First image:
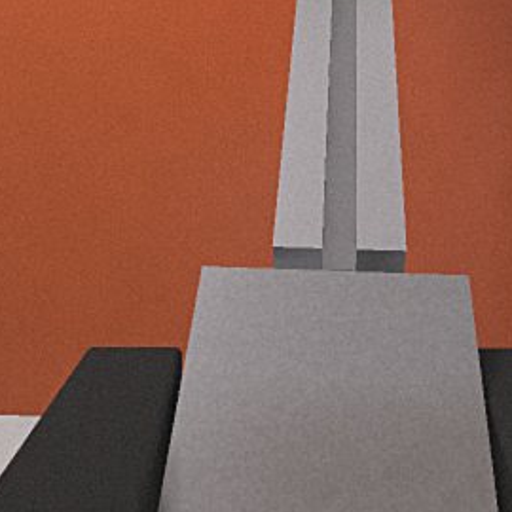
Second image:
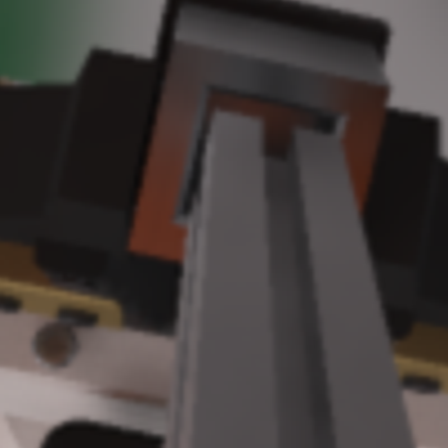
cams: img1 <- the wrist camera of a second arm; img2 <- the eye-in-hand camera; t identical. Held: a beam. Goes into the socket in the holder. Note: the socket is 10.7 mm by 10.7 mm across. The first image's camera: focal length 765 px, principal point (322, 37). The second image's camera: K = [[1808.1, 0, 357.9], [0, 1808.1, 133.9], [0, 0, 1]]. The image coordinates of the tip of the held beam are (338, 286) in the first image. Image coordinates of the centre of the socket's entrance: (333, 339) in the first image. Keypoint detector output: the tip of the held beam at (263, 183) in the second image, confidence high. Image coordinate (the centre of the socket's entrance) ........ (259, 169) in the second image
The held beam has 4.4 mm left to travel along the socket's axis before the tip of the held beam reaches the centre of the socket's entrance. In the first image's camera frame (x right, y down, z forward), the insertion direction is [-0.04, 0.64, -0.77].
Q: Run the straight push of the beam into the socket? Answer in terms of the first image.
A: Yes. It's lined up and straight, so guide it straight in.
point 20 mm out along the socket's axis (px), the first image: (338, 139)
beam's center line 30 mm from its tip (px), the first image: (343, 41)
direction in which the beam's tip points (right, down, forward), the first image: [-0.03, 0.64, -0.77]
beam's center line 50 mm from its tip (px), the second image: (274, 417)
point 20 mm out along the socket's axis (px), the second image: (263, 235)
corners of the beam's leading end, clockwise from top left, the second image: (214, 109), (339, 136), (311, 256), (187, 230)
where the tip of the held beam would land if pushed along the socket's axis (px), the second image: (262, 170)
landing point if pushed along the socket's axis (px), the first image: (337, 339)
